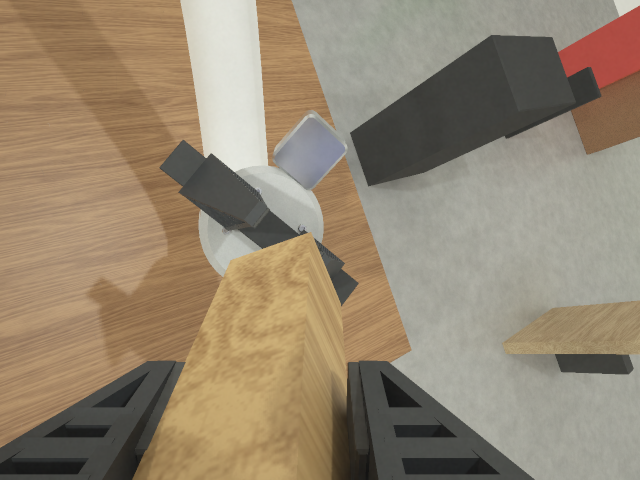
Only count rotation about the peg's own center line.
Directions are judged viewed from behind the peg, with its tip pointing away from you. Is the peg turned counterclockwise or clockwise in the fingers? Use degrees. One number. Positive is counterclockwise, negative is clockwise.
21
